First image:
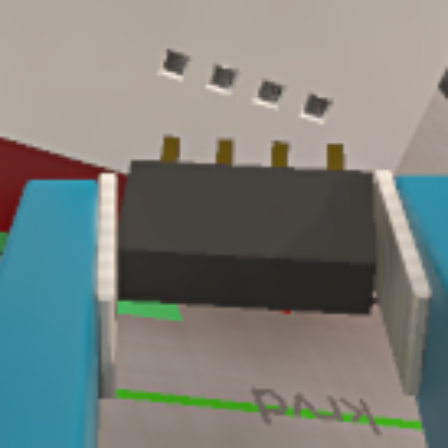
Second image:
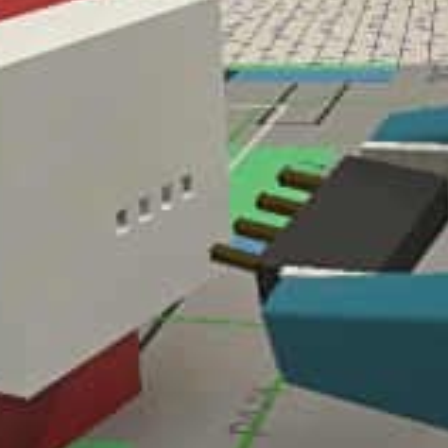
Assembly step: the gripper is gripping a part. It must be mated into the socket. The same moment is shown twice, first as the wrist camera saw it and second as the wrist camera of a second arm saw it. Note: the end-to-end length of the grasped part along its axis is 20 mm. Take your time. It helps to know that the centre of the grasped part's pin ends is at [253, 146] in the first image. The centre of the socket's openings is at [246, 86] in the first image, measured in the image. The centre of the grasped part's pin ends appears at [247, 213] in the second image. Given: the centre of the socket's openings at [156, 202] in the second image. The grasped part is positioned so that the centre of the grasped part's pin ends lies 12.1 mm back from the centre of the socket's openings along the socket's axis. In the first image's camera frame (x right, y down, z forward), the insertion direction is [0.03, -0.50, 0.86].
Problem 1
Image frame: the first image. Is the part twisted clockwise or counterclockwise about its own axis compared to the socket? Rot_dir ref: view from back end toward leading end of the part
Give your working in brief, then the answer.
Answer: Across its leading end, its midline runs from [164, 142] to [343, 151]
Matched to the socket, that would run from [169, 118] to [336, 175]
So it's rolled about 20° counterclockwise
Final answer: Counterclockwise
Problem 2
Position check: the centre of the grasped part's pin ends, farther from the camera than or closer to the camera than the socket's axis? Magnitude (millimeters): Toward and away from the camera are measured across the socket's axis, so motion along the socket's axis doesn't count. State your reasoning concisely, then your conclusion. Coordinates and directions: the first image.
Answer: The first image: leading end at [253, 146], socket at [246, 86]
The second image: leading end at [247, 213], socket at [156, 202]
Let g be the gap along the axis, d the offset away from the first image's camera, and s the offset to the right in the first image
s ≈ -0.1 mm
In the first image it looks 5.7 mm out along the axis: 0.46 g + 0.89 d = 5.7
In the second image it looks 10.5 mm out along the axis: 0.87 g + 0.36 d + 0.34 s = 10.5
Solving: g = 12.0 mm, d = 0.2 mm
Final answer: Farther, 0.2 mm
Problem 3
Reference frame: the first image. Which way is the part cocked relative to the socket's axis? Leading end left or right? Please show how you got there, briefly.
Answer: Leading end at [253, 146]
20 mm back along its center line: [243, 282]
If it were straight, that would be at [268, 268]
The difference has a component of 27.4 px left
At about 12.22 px/mm, that's 27.4 / 12.22 = 2.2 mm
Its back end leans asin(2.2 / 20) = 6° that way, so its leading end points right
Final answer: Right
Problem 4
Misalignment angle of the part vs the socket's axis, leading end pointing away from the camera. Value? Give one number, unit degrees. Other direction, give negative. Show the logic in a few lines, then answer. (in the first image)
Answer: If it were straight, the part would be seen about 30° from end-on
It's seen about 34° from end-on
Its back end leans 34 - 30 = 4° farther from the camera, so its leading end points closer to the camera
Final answer: -4
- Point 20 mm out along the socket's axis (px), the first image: [259, 190]
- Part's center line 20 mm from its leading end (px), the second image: [408, 254]
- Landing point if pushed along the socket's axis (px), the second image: [156, 203]
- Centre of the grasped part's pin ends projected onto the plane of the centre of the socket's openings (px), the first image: [245, 87]
